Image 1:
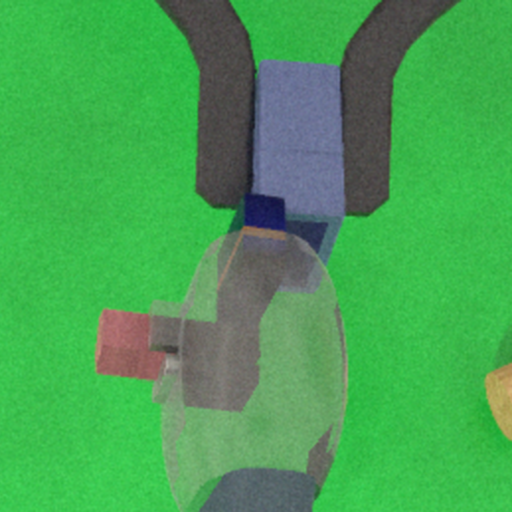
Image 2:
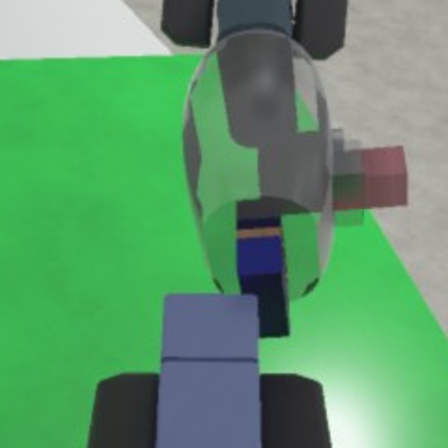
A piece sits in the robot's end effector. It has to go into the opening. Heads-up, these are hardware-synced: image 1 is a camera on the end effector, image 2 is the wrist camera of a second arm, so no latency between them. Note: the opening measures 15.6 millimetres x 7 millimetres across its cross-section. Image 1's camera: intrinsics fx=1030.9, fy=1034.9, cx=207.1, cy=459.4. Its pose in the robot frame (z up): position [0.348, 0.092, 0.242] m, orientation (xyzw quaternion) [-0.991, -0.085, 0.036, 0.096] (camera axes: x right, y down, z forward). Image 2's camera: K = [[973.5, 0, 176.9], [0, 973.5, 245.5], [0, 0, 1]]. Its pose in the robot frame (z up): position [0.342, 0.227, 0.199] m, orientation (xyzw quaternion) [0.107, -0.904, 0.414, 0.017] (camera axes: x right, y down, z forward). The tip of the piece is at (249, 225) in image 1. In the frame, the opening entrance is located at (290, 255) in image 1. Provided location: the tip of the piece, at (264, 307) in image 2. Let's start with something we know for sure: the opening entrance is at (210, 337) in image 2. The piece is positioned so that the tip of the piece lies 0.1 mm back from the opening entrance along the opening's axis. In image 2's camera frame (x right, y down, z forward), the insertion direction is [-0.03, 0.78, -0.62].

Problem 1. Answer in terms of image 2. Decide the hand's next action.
Roll the piece 7.3 degrees counterclockwise, as seen from its tail end. Move the piece 6.4 mm left and 6.2 mm farther from the camera. Then guide it straight in.
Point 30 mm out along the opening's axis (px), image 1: (293, 468)
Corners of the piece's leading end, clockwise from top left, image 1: (244, 191), (283, 197), (255, 255), (219, 250)
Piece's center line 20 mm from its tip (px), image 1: (249, 368)
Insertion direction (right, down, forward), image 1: [0.02, -0.93, 0.37]
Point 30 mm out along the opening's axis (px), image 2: (213, 158)
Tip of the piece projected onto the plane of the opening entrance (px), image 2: (264, 308)
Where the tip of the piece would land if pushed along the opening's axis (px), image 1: (249, 224)
